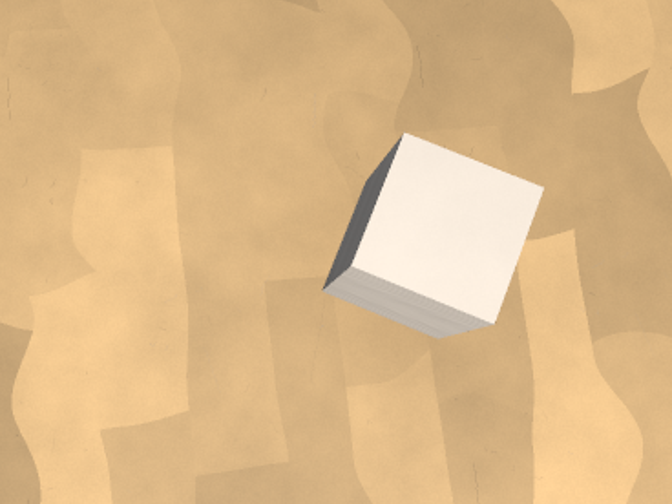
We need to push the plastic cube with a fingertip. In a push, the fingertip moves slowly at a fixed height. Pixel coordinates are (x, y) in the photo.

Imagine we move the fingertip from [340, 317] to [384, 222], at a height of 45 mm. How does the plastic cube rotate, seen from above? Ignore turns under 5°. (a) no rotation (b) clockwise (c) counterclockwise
b
